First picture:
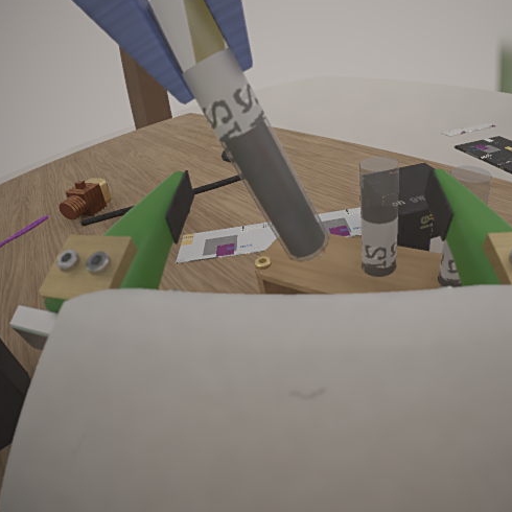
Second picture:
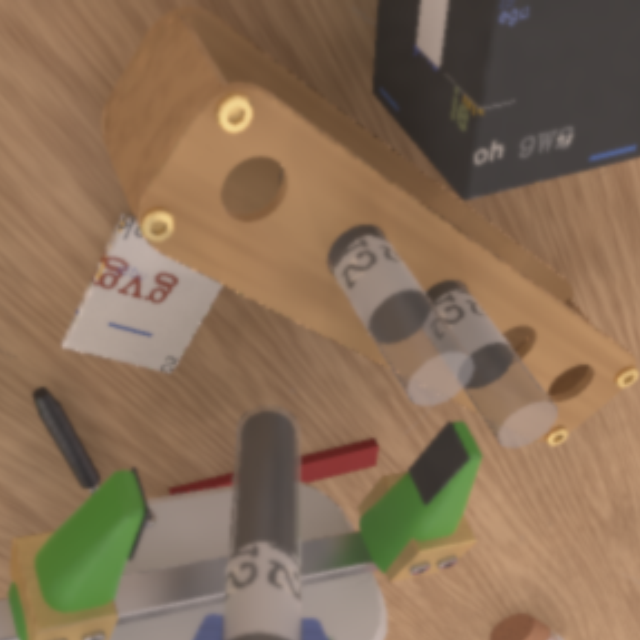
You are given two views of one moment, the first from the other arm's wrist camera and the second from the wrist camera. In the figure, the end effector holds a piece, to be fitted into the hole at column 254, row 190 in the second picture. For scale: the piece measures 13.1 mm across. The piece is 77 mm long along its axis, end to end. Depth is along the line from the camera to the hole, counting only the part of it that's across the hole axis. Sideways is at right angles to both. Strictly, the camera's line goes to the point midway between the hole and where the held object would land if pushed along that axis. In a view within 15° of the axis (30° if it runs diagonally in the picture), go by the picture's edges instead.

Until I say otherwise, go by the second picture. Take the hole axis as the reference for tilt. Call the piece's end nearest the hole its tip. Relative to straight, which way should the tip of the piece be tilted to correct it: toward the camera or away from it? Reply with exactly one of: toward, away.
toward
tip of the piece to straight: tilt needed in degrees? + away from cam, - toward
-12°
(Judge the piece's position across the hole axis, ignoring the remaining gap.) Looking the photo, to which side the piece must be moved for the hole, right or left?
Right
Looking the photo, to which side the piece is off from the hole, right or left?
Left
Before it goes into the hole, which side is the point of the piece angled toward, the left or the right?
It's angled toward the right.
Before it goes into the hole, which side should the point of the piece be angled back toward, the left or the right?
It should be angled back toward the left.
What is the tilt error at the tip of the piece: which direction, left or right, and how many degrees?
Right, 16°
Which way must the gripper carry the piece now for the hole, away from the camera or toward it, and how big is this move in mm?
Toward the camera, 32.4 mm.
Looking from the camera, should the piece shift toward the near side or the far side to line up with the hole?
Near side
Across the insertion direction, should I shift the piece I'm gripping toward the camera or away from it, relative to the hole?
I should shift it toward the camera.
